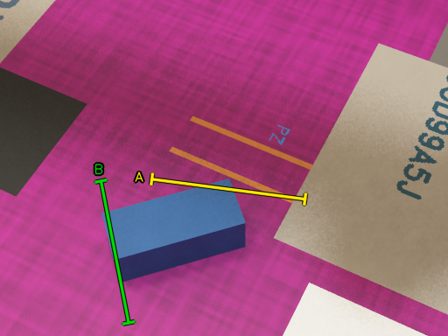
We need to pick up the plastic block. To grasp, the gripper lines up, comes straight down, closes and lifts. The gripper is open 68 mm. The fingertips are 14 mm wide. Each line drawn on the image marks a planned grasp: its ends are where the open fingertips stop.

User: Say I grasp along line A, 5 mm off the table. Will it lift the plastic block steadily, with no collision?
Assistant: No.
